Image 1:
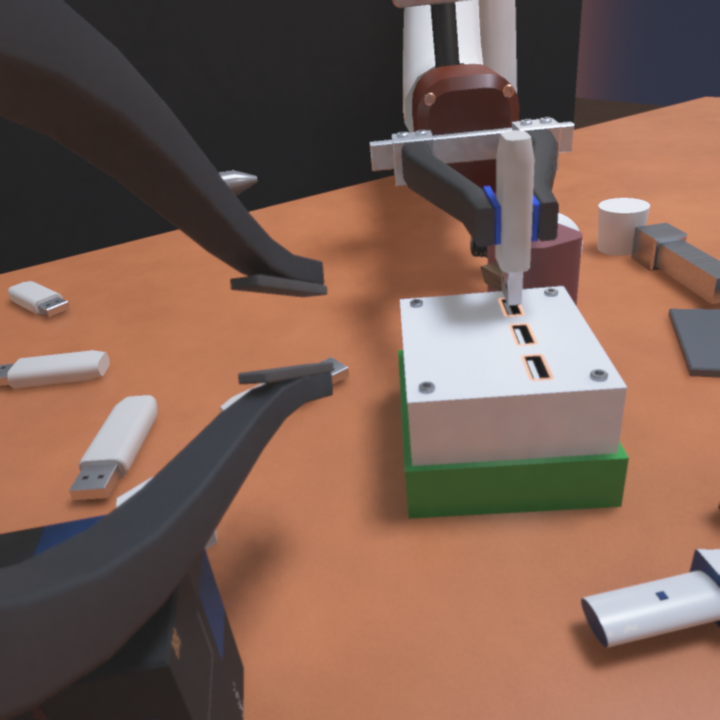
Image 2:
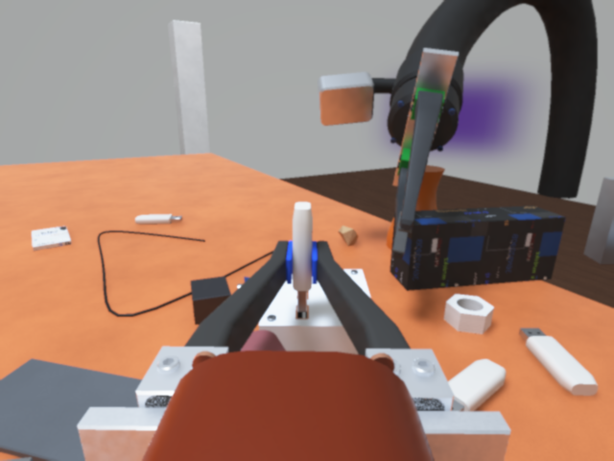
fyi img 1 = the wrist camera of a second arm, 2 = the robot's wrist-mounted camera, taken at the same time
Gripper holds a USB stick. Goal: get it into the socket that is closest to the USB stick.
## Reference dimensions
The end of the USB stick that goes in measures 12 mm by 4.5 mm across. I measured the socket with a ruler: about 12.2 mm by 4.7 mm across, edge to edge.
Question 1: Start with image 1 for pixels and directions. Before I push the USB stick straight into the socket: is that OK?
Yes. It's lined up and straight, so push it straight in.
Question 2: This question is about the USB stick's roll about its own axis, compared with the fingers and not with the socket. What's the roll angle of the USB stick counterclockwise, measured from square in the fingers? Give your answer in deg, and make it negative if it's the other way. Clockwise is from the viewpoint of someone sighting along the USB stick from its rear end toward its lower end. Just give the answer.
0
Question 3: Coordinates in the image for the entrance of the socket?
(511, 306)
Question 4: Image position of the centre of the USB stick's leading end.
(511, 297)
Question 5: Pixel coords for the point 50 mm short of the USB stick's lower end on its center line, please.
(515, 140)
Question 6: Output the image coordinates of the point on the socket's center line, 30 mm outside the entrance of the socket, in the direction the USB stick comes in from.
(513, 218)
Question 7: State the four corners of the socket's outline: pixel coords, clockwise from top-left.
(500, 299), (514, 298), (522, 314), (507, 315)
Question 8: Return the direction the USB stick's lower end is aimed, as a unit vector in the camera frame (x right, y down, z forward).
[0.10, 0.86, 0.51]
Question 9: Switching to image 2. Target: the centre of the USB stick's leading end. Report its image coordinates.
(302, 305)
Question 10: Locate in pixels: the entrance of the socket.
(302, 311)
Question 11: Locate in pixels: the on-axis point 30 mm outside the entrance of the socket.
(302, 256)
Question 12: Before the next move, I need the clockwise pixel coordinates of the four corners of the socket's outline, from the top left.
(297, 305), (307, 305), (306, 318), (297, 318)
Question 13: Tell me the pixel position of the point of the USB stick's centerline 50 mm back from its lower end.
(302, 208)
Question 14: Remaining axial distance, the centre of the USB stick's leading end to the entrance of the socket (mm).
3.4 mm
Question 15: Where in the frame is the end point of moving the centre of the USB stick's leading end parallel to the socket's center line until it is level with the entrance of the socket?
(302, 311)
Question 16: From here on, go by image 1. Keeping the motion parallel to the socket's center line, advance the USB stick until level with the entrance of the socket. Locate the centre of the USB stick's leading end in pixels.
(511, 306)
